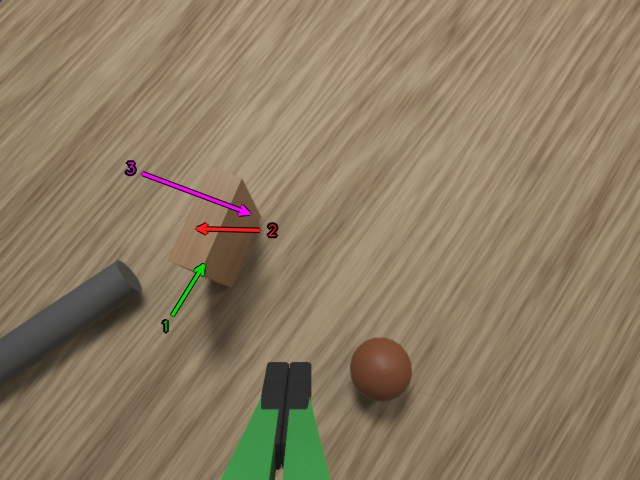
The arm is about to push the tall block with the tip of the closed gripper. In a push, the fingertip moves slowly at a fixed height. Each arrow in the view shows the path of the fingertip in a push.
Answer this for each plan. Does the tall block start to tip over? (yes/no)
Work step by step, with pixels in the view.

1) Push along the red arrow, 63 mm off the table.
Center of mass: (222, 234)
Path: (258, 230) to (198, 228)
The push is 63 mm up, and the edge of the base is 12 mm past the center of mass.
Tipping takes table friction over about 0.2, and most tables have more.
Answer: yes
